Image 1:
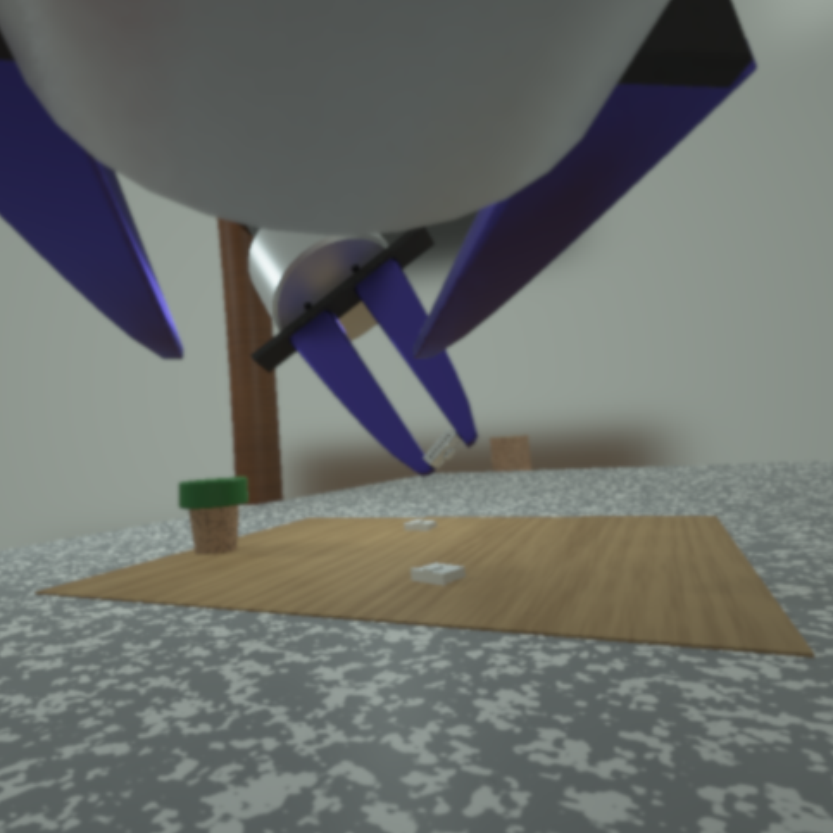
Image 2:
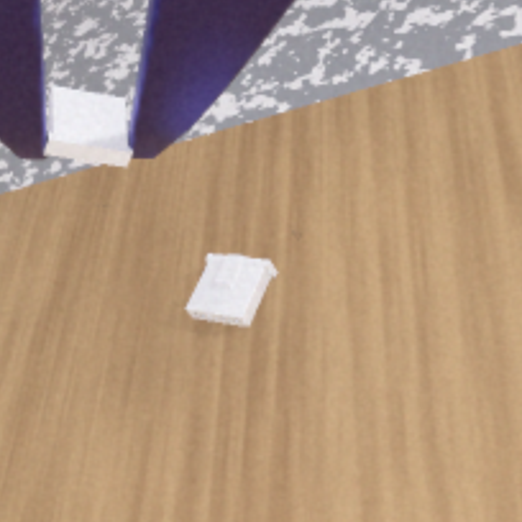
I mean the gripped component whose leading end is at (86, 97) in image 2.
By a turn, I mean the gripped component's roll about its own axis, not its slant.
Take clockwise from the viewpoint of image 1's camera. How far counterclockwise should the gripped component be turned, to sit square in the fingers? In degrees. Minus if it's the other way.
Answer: -14
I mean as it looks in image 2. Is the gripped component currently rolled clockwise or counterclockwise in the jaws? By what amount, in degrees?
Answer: 14° clockwise
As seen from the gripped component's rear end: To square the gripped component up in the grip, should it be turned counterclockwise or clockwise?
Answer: Counterclockwise
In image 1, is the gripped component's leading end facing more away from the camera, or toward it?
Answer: Toward
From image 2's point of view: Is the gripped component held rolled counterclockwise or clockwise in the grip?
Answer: Clockwise
